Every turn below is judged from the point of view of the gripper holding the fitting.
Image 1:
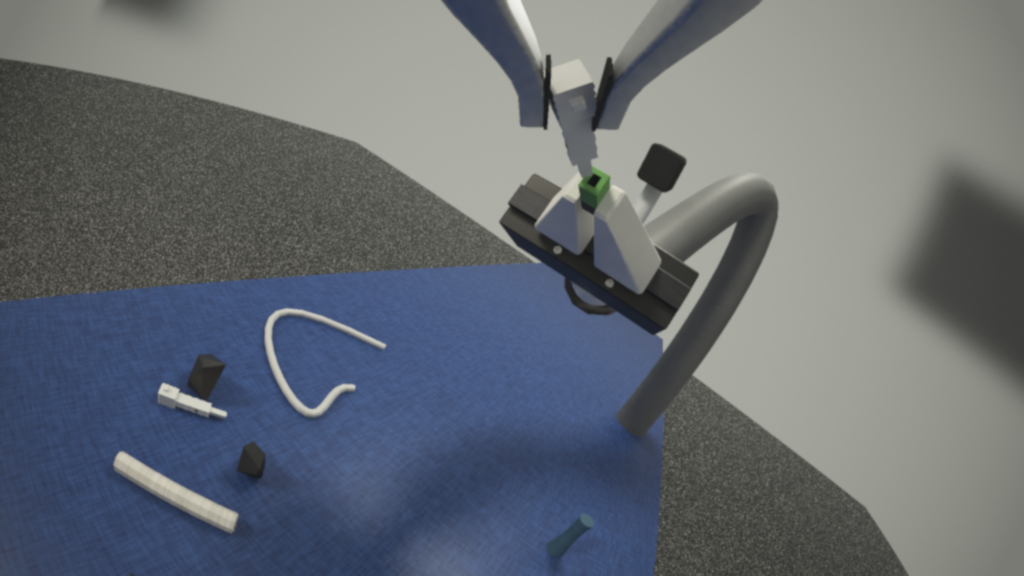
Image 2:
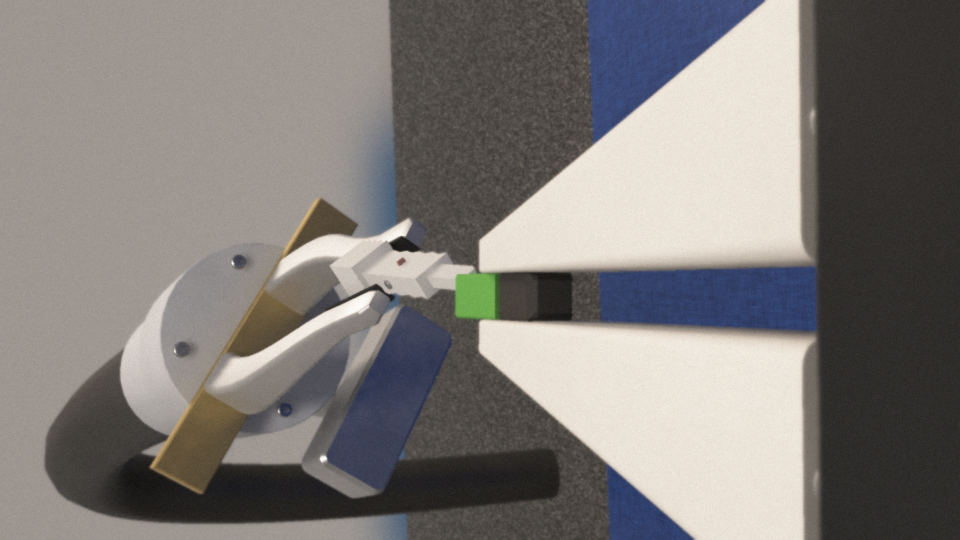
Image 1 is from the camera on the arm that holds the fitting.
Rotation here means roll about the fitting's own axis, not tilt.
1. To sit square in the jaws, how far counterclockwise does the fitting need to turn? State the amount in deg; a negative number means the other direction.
-18

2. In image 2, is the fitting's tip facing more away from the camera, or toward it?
Toward

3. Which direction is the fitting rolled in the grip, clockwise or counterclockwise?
Counterclockwise
